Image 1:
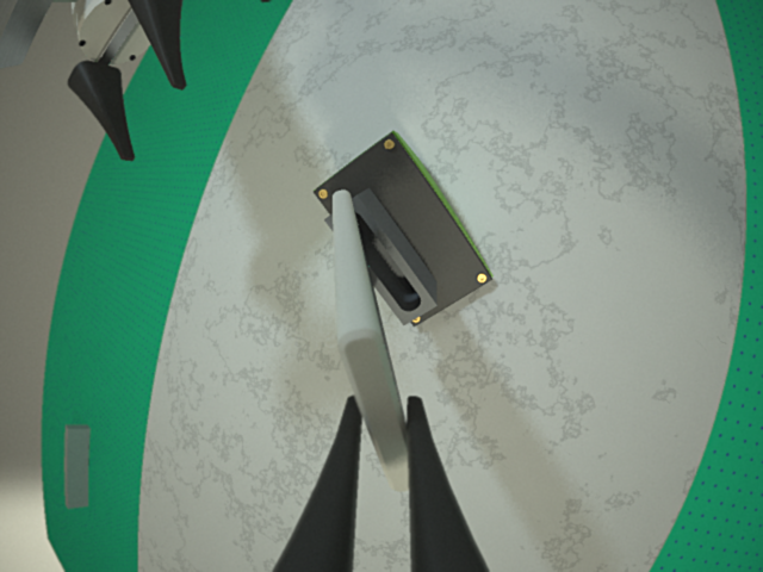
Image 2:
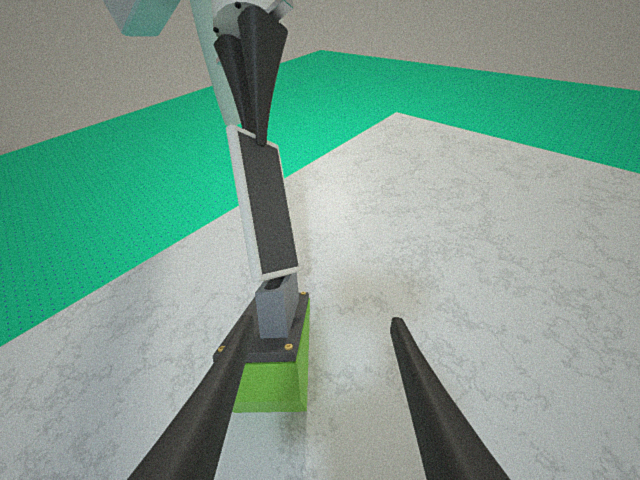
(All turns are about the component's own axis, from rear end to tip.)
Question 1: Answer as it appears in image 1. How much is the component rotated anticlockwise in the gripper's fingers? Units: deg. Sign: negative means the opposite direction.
12
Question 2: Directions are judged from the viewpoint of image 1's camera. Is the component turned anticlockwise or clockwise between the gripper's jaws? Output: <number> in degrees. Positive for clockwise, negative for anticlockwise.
-12
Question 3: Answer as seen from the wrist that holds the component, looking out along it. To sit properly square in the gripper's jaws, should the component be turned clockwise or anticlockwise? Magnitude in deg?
Clockwise, 12 degrees
